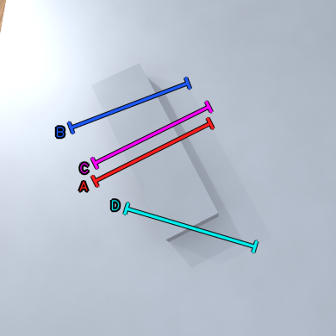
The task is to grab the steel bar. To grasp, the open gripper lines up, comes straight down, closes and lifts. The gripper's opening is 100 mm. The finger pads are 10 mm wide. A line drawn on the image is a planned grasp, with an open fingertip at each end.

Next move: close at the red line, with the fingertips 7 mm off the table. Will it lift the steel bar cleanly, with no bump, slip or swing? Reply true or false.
true
